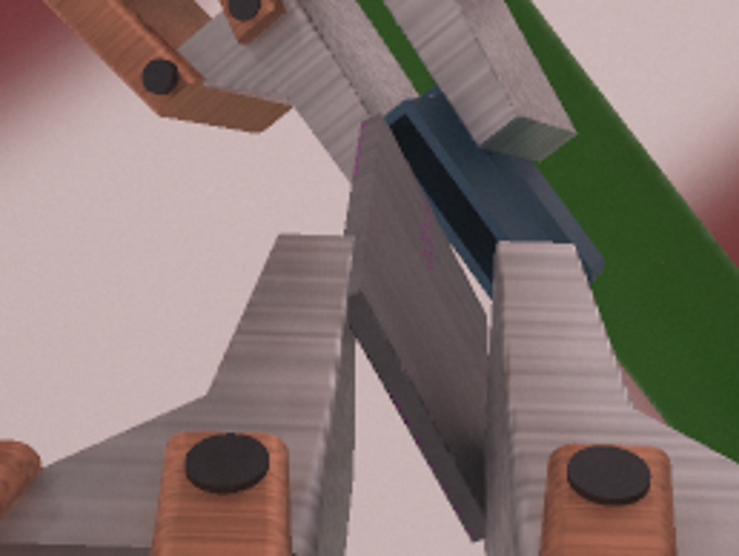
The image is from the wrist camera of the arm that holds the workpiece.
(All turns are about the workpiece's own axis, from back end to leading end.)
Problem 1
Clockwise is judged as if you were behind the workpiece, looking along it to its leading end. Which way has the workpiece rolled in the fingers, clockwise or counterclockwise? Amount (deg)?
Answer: counterclockwise, 27 degrees

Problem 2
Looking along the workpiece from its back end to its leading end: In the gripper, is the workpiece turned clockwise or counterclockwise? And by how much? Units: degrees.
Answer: counterclockwise, 27 degrees

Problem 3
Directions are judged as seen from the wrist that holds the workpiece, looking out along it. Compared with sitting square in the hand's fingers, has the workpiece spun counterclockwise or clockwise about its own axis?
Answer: counterclockwise

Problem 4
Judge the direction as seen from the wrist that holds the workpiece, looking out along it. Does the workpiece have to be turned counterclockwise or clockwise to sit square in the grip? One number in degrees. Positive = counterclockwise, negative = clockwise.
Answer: -27
